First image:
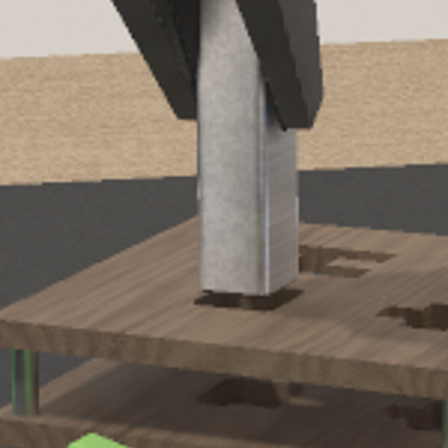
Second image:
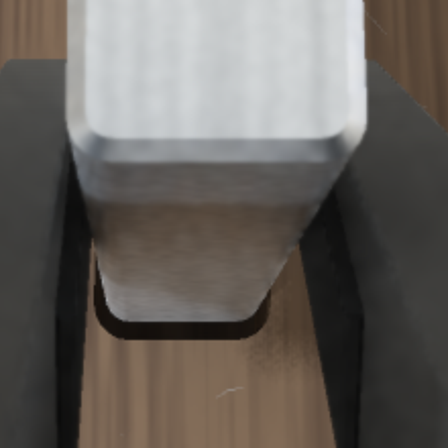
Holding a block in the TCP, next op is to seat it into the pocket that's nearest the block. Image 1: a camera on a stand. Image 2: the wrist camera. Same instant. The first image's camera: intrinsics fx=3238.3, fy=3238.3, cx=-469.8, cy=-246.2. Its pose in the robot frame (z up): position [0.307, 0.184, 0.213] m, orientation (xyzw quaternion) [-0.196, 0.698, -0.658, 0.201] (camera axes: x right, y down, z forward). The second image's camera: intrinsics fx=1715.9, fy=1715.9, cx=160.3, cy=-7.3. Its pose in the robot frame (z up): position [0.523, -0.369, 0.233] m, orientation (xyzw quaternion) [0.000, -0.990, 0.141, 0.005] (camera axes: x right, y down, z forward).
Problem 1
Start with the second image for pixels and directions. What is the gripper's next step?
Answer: It's lined up and straight, so guide it straight in.
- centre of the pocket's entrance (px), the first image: (248, 296)
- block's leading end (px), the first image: (249, 286)
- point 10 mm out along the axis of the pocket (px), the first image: (248, 244)
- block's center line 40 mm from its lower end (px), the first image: (246, 75)
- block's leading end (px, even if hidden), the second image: (182, 213)
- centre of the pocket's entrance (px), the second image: (181, 220)
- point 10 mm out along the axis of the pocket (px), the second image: (184, 202)
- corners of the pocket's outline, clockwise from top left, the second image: (95, 104), (266, 104), (271, 340), (93, 340)
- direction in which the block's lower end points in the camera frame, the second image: [-0.01, 0.28, 0.96]
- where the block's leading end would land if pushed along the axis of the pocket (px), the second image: (182, 216)
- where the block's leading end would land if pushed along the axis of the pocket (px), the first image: (249, 296)

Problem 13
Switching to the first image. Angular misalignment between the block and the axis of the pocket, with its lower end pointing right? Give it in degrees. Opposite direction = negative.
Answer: 0

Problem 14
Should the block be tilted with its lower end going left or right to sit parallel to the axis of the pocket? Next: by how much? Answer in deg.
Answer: 0 degrees
